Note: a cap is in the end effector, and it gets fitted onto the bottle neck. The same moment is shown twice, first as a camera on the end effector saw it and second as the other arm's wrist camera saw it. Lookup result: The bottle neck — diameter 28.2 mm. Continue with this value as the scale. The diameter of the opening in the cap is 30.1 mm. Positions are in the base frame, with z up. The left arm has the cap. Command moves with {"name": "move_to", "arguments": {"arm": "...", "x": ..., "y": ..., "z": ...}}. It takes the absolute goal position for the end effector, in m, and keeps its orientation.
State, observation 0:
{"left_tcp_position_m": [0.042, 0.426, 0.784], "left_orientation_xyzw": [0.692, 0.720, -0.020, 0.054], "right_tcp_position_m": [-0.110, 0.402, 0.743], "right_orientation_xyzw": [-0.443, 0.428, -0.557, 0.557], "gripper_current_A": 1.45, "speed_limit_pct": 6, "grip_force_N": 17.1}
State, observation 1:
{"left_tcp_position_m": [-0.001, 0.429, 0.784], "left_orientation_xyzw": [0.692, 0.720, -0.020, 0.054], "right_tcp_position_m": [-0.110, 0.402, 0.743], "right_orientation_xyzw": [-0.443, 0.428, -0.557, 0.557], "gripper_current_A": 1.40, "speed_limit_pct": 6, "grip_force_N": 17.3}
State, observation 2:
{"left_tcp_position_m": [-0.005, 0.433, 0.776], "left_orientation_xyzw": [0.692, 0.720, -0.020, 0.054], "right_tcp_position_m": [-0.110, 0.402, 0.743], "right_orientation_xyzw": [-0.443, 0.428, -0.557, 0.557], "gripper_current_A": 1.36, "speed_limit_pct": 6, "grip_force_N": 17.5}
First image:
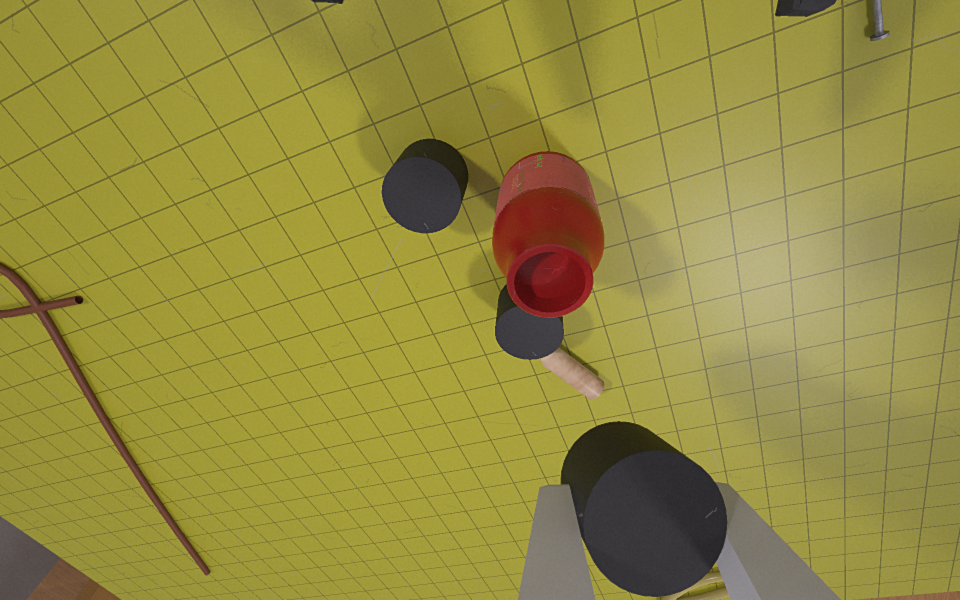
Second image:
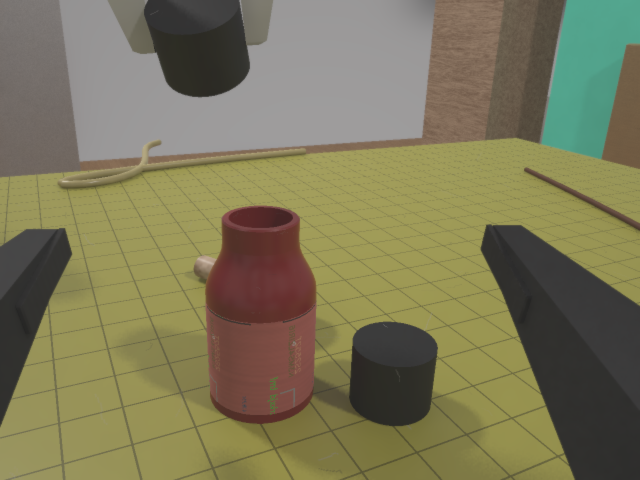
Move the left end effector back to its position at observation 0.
{"name": "move_to", "arguments": {"arm": "left", "x": 0.042, "y": 0.426, "z": 0.784}}
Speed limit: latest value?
6%
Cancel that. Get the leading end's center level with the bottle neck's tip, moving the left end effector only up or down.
{"name": "move_to", "arguments": {"arm": "left", "x": -0.005, "y": 0.433, "z": 0.728}}
